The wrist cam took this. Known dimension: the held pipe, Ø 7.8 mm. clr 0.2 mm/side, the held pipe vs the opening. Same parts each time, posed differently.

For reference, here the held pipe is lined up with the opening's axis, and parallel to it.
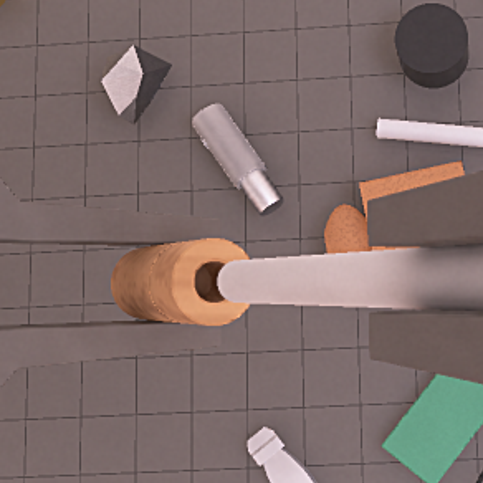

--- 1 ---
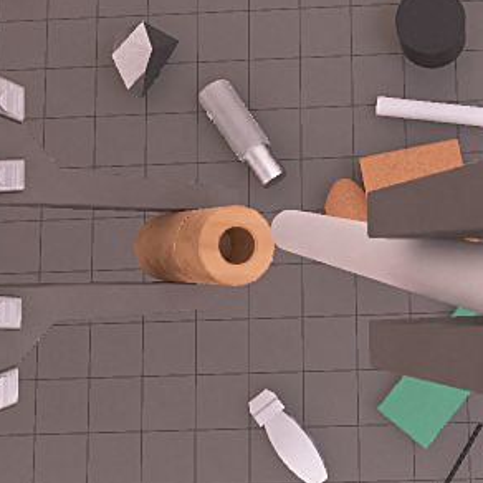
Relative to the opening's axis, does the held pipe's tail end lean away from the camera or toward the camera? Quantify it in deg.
Toward, 10°

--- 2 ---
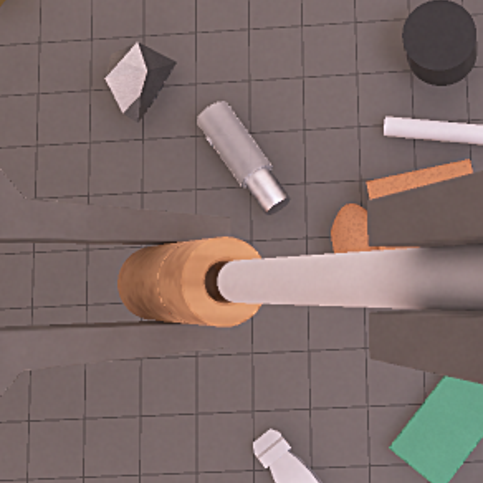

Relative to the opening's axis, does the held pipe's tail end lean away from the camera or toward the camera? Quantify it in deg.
0°

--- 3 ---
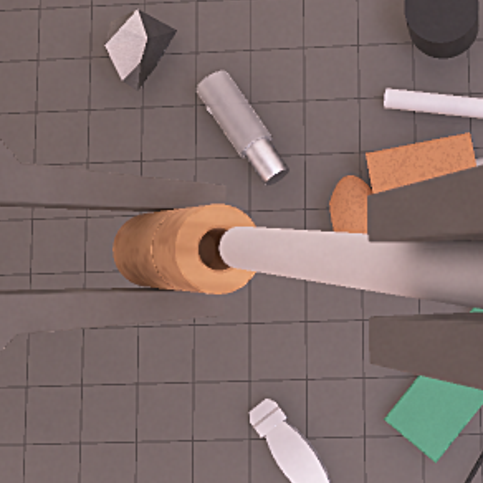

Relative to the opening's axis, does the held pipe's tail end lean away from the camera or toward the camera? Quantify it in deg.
0°
